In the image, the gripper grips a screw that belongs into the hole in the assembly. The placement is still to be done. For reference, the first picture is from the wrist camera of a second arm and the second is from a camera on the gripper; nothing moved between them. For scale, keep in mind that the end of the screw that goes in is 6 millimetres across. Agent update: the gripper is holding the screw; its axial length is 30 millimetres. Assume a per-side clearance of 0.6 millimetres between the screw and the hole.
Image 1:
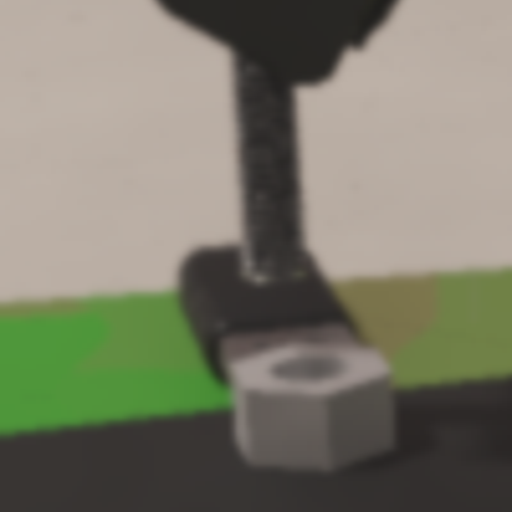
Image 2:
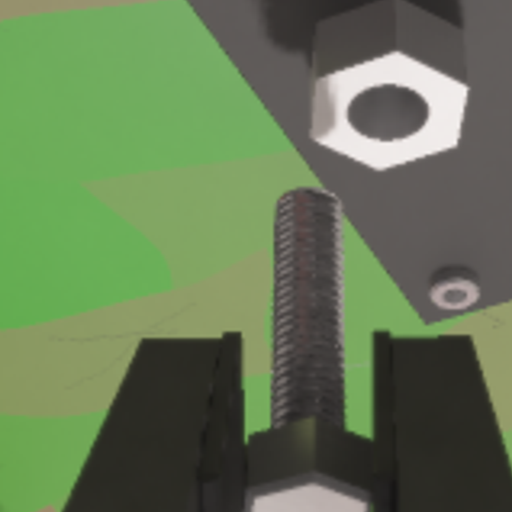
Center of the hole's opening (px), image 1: [310, 368]
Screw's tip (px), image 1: [275, 272]
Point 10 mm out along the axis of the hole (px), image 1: [303, 257]
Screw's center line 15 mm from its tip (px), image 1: [264, 105]
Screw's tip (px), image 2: [308, 206]
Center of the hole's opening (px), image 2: [388, 113]
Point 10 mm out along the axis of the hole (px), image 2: [391, 202]
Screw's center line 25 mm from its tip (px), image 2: [307, 461]
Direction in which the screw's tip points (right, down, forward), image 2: [-0.01, -0.72, 0.69]
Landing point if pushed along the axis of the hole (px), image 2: [309, 150]
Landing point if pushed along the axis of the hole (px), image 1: [280, 342]
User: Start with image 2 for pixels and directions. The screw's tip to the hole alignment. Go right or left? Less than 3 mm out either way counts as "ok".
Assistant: Right
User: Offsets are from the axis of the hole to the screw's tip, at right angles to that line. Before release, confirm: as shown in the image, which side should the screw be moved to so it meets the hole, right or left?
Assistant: Right
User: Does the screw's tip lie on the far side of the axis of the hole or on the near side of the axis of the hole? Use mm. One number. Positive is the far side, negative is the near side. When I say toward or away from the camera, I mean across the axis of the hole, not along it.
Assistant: 4.6
